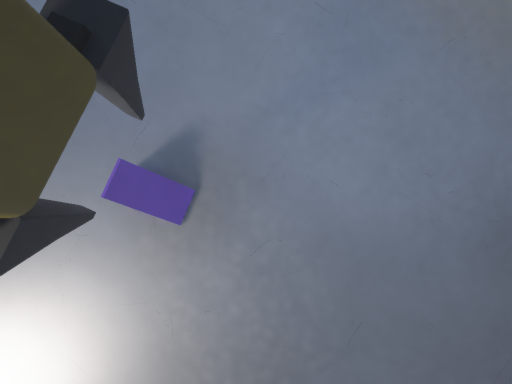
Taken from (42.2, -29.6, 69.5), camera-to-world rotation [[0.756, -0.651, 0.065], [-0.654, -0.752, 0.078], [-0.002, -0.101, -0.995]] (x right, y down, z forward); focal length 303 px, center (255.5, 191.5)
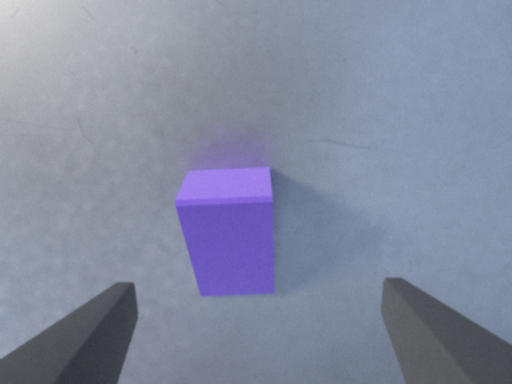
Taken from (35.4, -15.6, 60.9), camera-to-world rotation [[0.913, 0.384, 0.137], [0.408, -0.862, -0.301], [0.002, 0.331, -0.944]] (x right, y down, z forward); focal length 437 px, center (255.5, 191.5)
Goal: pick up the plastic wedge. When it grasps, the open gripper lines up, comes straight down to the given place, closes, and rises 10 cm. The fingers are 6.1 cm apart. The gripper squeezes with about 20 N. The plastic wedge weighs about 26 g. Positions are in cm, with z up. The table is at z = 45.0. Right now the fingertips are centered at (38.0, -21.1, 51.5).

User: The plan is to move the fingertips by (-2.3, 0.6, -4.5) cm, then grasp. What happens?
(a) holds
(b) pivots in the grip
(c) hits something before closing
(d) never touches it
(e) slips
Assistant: a

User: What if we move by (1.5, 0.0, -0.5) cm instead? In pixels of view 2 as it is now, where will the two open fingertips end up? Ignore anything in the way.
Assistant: (196, 308) and (427, 305)

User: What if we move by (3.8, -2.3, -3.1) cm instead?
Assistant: (242, 339) and (420, 336)

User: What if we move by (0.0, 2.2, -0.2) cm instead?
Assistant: (168, 221) and (426, 217)
